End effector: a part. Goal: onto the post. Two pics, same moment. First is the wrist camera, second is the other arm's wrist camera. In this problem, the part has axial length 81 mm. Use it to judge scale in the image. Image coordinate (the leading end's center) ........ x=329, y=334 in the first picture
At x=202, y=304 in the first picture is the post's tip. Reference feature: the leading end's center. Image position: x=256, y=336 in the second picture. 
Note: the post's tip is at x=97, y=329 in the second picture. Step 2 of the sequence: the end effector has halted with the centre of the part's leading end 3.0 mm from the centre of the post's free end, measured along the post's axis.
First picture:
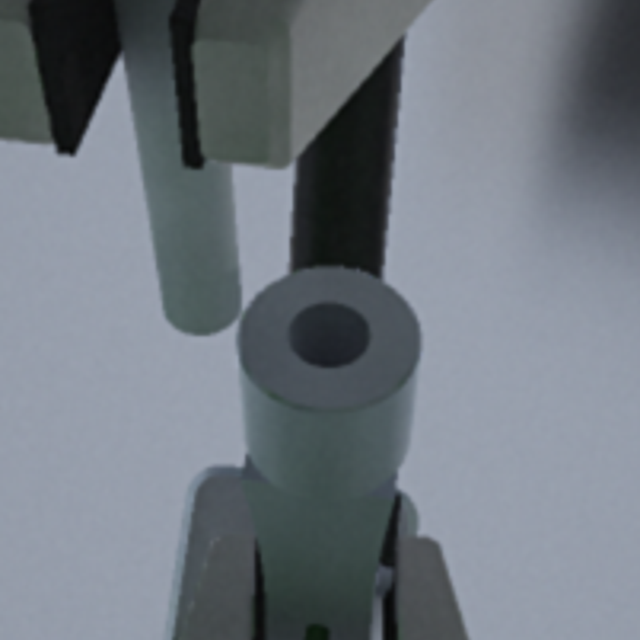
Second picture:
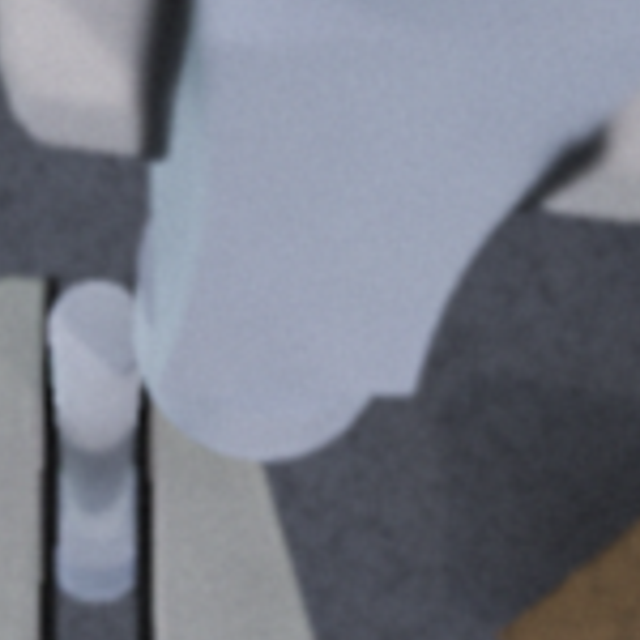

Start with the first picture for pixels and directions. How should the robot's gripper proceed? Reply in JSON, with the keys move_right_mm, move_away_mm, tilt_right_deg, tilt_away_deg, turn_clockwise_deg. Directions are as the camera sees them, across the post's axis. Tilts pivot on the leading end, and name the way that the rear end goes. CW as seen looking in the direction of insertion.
{"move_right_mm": -8.3, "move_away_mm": 0.7, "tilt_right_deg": 0, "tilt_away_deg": 0, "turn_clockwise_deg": 0}
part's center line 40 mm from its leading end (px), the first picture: x=325, y=598
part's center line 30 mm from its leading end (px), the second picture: x=329, y=127
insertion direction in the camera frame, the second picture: [0.01, 0.44, 0.90]
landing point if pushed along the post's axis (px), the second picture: x=251, y=350
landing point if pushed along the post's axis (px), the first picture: x=329, y=306
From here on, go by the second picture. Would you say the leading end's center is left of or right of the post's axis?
right
